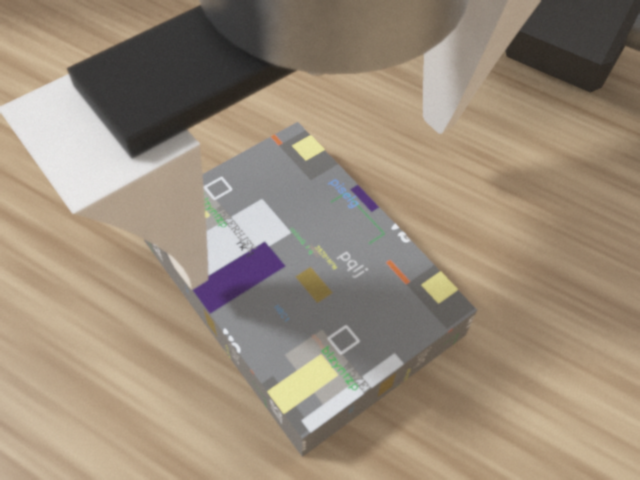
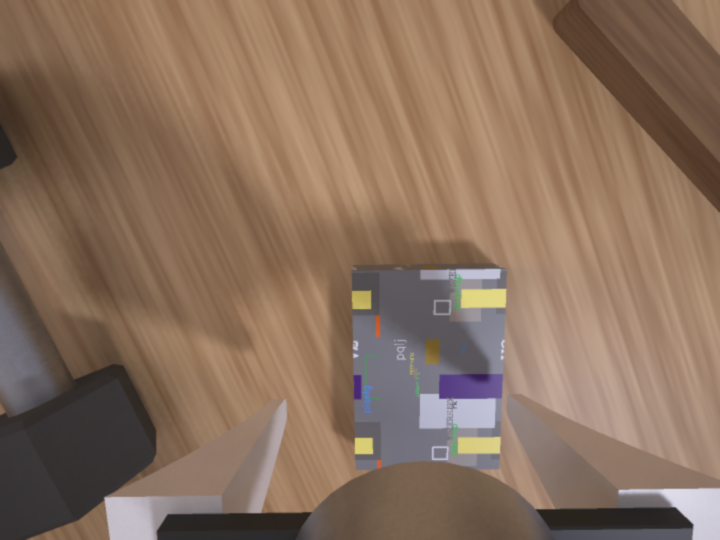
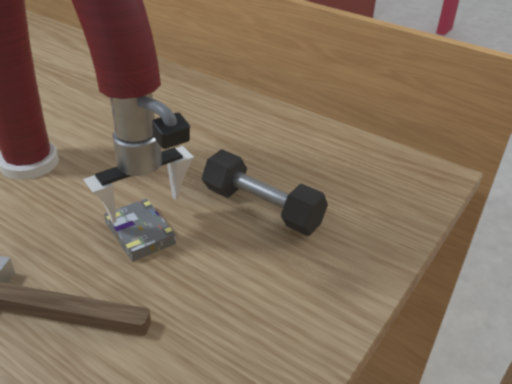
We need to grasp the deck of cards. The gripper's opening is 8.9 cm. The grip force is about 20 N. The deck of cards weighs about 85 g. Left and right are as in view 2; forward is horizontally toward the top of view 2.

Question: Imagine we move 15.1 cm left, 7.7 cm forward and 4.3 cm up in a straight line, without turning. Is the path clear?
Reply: Yes
